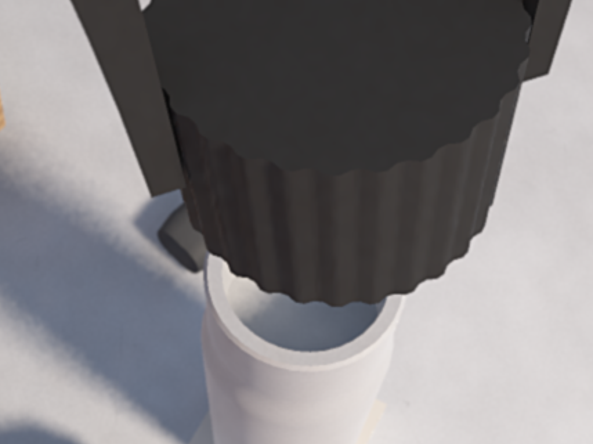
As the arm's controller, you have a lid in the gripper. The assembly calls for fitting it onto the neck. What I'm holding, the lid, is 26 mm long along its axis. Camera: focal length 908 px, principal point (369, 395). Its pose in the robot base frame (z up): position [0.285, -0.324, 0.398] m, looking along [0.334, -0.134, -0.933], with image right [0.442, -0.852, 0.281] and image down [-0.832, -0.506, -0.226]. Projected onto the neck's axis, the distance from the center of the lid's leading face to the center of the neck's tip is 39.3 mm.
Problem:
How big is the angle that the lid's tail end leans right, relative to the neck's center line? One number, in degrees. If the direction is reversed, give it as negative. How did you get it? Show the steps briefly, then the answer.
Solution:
Leading end at (338, 170)
20 mm back along its center line: (337, 57)
If it were straight, that would be at (355, 73)
The difference has a component of 20.5 px left
At about 8.87 px/mm, that's 20.5 / 8.87 = 2.3 mm
Its tail end leans asin(2.3 / 20) = 7° that way, so its leading end points right
Answer: -7
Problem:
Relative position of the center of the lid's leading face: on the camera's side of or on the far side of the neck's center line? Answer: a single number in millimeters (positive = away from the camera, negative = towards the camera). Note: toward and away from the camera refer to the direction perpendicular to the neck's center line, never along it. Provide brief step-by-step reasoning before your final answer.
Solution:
Leading end at (338, 170), neck at (307, 273)
Gap along the axis ≈ 39.3 mm
Pushed straight on, it lands at (317, 293)
Its miss has a component of 17.7 px towards the camera
Scale that way ≈ 5.2 px/mm
Offset = 17.7 / 5.2 = 3.4 mm
Answer: -3.4
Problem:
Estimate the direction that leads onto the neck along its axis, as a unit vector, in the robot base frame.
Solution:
[0.00, -0.18, -0.98]
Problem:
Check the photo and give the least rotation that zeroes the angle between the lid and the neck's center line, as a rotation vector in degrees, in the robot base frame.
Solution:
[8, -3, 1]
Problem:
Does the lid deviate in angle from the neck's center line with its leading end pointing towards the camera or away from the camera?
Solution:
Towards
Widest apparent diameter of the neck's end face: 197 px
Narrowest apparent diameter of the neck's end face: 177 px
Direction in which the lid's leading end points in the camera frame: [-0.02, 0.41, 0.91]
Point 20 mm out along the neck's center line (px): (315, 216)
